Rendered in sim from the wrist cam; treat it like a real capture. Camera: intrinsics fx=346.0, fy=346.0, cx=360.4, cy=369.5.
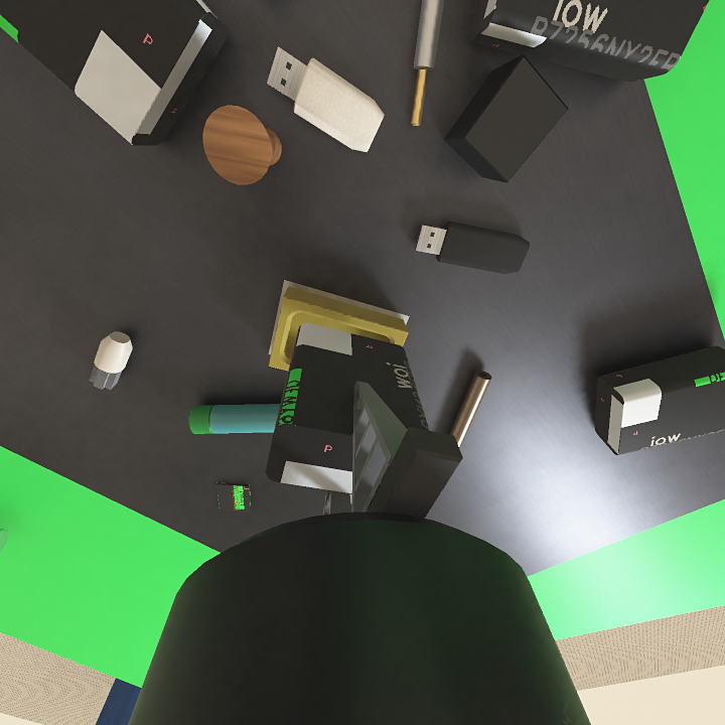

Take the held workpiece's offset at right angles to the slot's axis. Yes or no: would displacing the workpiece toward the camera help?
No

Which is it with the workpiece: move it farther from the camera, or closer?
Move it farther from the camera, 3.4 mm.

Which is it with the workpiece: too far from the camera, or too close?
Too close to the camera, 3.4 mm.

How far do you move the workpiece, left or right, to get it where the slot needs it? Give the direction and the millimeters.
5.3 mm left

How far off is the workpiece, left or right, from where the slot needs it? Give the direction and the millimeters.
5.3 mm right

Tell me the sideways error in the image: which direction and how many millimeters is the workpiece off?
Right, 5.3 mm

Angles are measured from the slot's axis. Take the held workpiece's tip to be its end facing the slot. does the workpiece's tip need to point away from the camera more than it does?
yes

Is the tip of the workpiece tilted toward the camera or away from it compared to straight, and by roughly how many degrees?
Toward the camera, 4.1°
